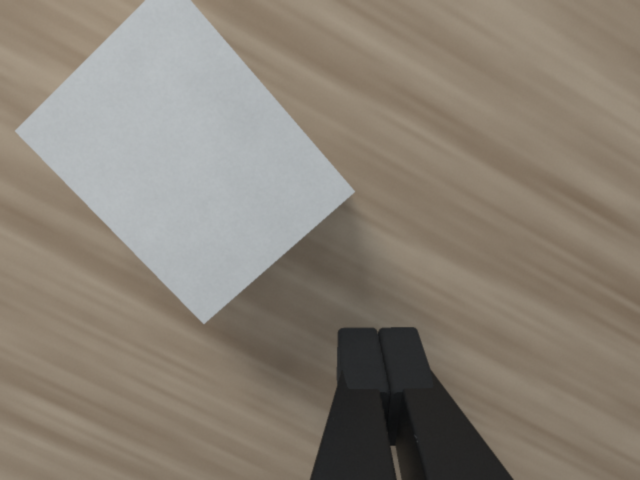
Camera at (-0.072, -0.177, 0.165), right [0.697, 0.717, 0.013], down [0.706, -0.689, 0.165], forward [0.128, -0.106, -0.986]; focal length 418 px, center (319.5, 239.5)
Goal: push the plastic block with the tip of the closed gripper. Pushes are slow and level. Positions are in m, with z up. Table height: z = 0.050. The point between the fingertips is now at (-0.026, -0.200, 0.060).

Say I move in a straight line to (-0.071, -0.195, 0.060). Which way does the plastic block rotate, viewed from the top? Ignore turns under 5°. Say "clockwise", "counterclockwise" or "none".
none

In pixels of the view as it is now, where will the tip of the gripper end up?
(269, 222)

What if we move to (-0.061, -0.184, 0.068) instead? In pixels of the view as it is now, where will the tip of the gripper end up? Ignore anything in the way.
(328, 225)

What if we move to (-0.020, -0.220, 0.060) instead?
(335, 414)
